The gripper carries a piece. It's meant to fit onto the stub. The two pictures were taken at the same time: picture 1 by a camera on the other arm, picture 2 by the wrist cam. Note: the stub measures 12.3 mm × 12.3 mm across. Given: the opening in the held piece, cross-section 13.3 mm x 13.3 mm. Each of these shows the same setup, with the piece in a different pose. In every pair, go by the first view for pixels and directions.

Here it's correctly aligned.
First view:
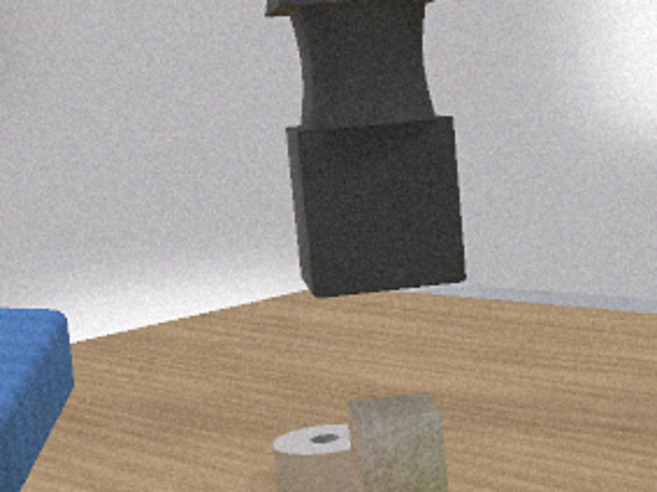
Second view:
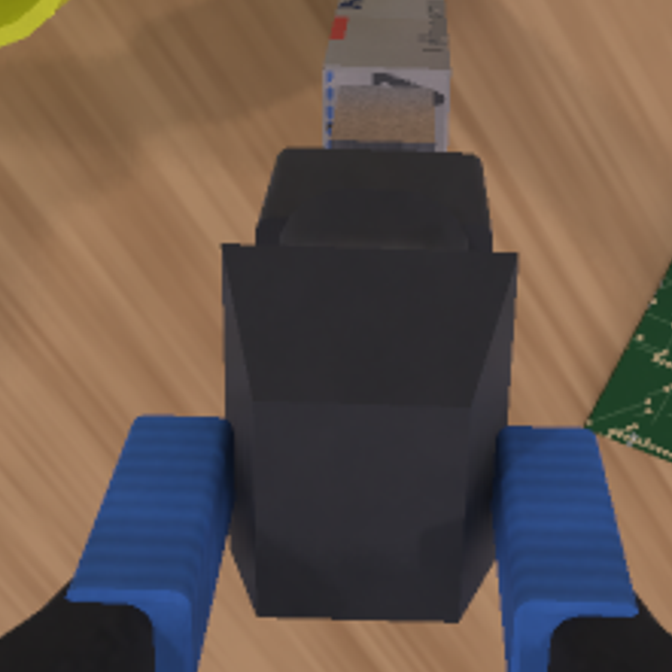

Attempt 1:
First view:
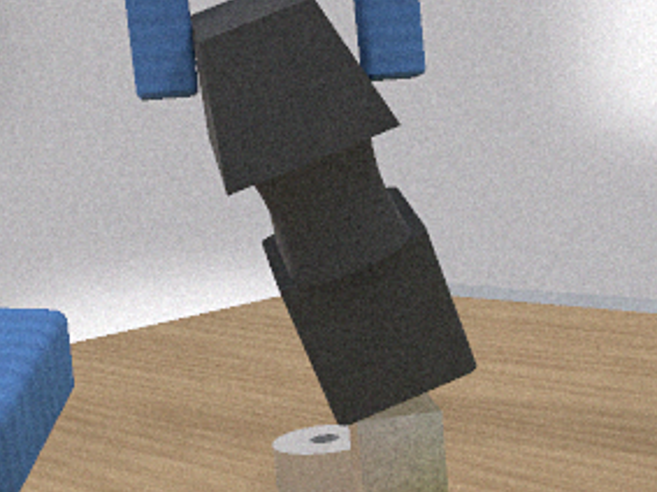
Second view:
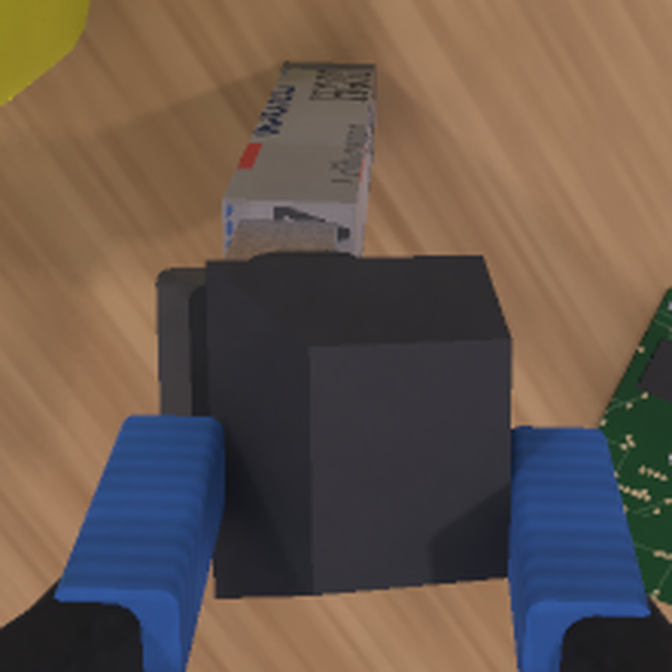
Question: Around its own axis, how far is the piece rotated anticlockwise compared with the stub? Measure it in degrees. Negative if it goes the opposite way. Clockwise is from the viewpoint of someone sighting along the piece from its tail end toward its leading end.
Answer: 0.0
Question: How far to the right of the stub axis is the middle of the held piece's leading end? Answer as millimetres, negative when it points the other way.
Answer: 0.8
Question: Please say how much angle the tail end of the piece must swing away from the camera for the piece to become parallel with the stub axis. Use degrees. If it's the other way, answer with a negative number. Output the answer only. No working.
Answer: 16.0
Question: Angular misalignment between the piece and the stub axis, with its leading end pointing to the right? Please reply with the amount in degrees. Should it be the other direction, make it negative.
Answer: 14.8
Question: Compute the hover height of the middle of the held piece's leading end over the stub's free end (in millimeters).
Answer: 5.4 mm

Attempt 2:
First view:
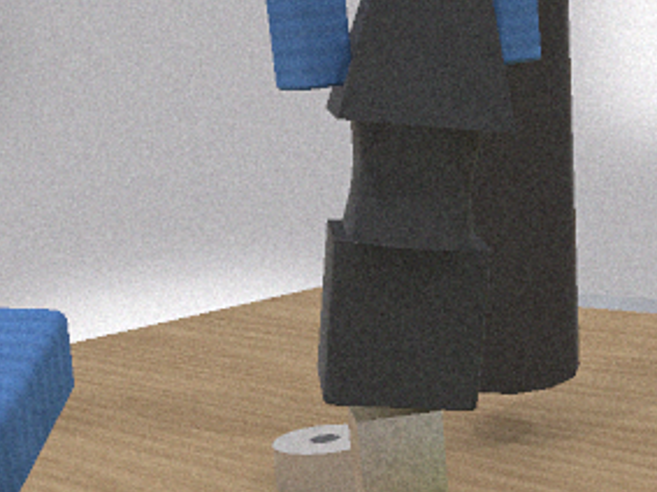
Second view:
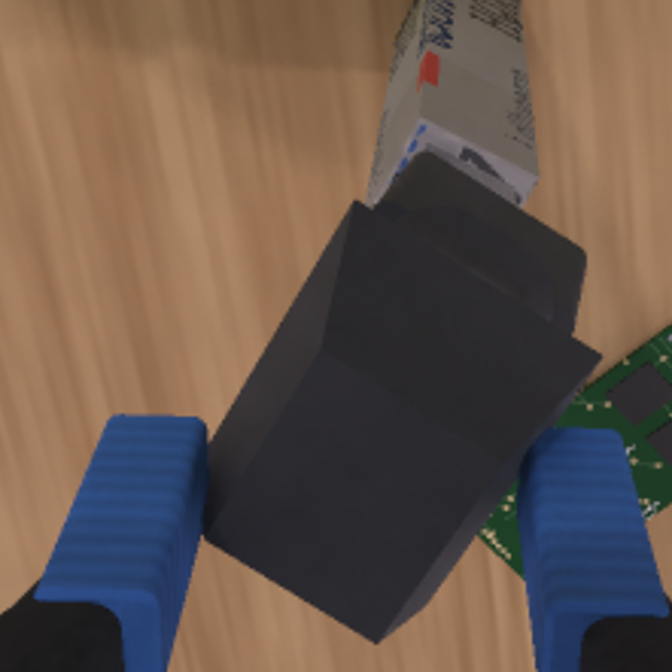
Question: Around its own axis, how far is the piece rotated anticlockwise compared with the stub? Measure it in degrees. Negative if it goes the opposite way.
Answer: -3.3
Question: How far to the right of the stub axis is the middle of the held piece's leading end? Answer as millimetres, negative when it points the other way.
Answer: 0.4
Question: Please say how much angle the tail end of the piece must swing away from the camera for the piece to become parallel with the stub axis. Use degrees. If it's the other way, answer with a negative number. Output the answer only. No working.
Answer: 1.4
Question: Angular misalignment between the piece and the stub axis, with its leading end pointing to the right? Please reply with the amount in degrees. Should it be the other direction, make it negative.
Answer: -9.5
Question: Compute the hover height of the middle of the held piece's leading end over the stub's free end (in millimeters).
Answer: 3.3 mm

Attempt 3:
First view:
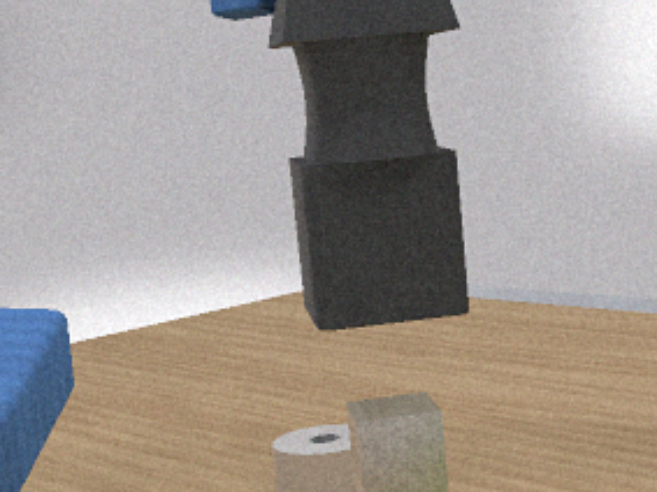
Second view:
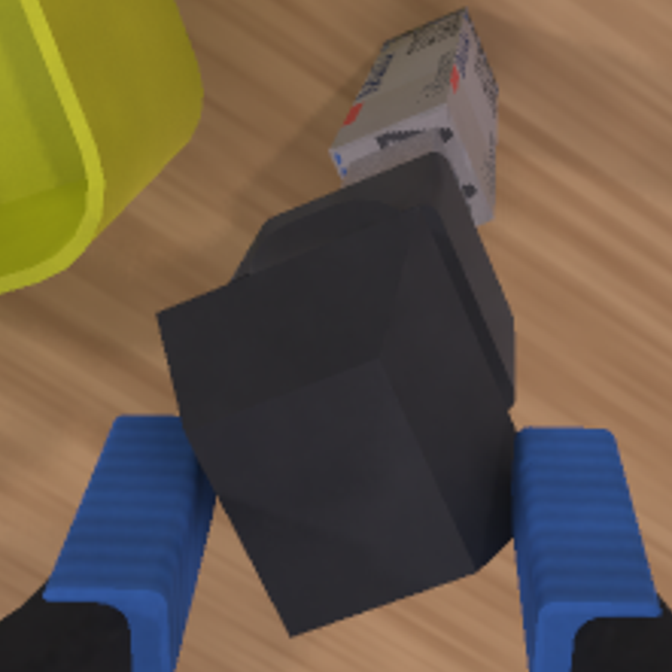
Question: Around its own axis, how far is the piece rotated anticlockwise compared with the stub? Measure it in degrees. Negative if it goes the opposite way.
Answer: 0.0
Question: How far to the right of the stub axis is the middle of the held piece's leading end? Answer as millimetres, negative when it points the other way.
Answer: 0.1
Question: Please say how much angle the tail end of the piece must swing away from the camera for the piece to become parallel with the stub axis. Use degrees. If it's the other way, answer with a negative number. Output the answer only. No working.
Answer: 0.1
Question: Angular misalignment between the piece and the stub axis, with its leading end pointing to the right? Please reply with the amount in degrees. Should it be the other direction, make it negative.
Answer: 0.1
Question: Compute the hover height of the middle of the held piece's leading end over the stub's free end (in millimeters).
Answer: 14.4 mm

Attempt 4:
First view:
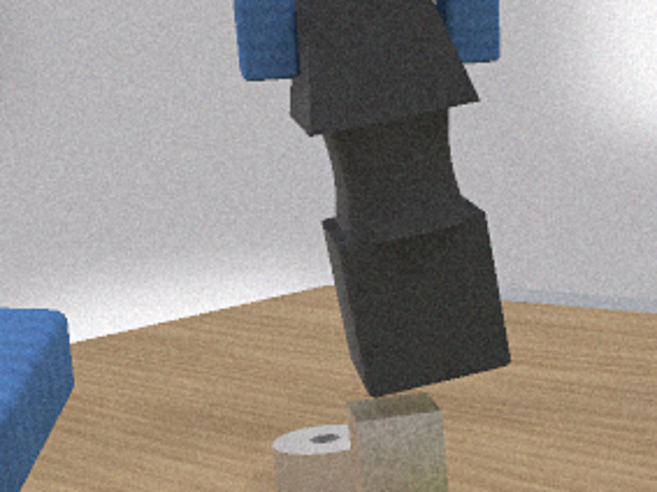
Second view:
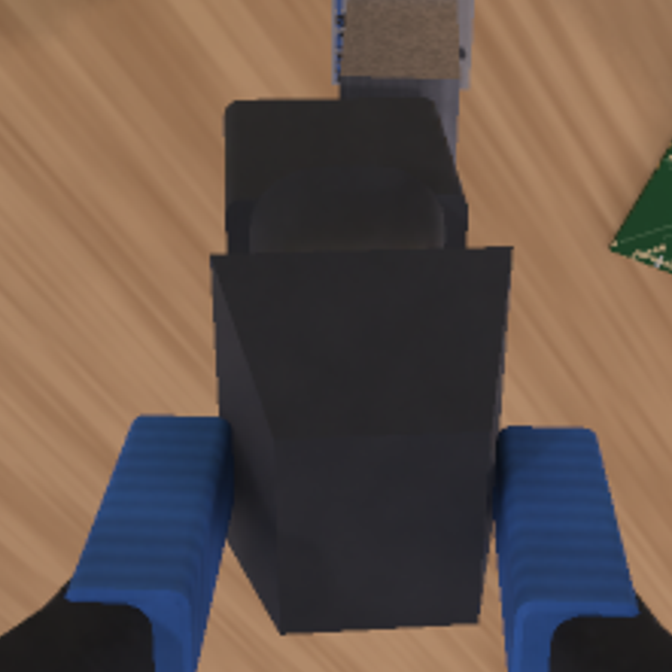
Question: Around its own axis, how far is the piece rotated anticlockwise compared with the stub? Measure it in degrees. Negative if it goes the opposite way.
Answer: 0.0
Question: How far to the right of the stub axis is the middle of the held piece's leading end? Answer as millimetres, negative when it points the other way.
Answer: 5.9
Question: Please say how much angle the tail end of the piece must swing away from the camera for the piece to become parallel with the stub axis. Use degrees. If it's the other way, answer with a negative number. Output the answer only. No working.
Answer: 5.9
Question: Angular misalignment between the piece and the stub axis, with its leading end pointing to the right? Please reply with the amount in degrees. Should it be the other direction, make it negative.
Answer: 5.8
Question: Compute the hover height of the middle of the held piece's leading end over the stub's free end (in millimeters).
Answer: 5.0 mm
